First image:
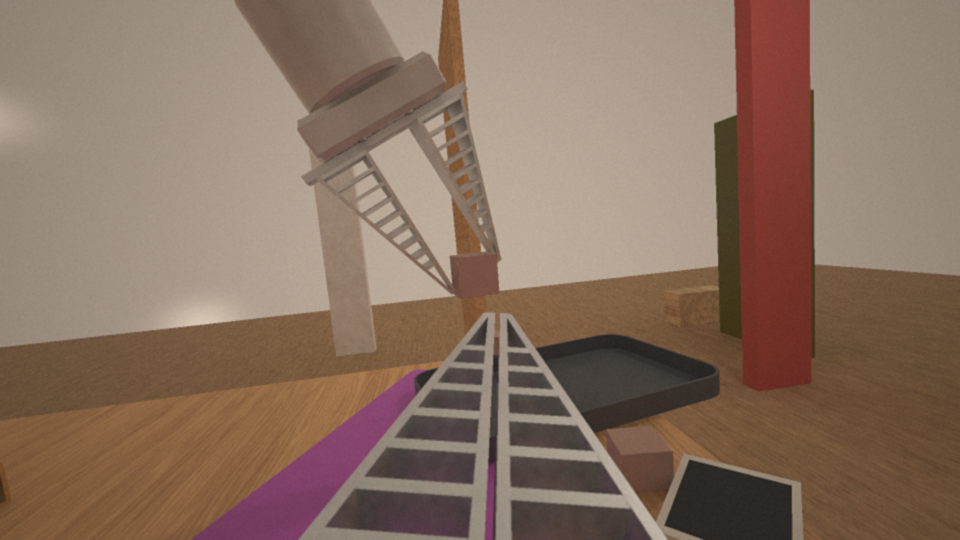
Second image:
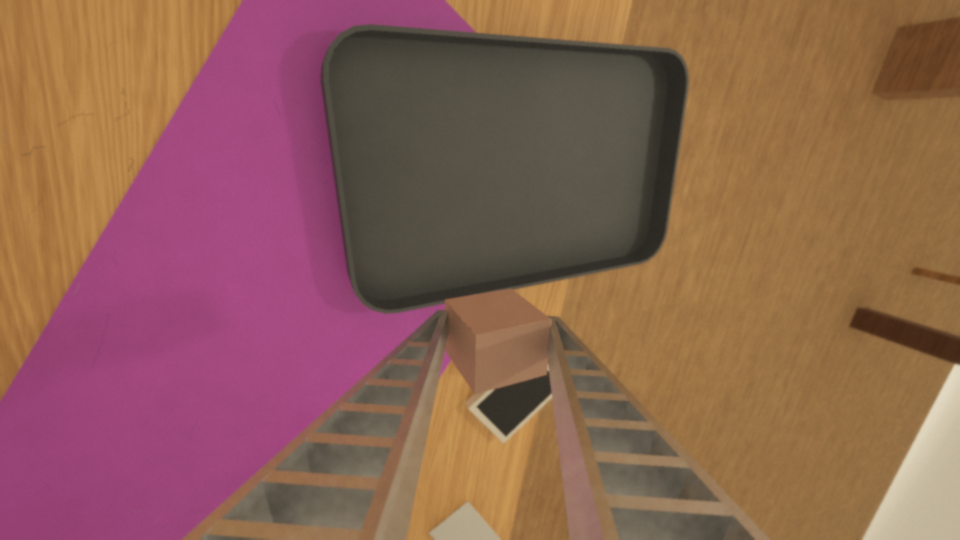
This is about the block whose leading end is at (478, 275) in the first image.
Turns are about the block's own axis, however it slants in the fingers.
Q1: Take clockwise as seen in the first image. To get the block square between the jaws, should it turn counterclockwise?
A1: yes
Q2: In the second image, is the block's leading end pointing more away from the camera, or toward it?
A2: away
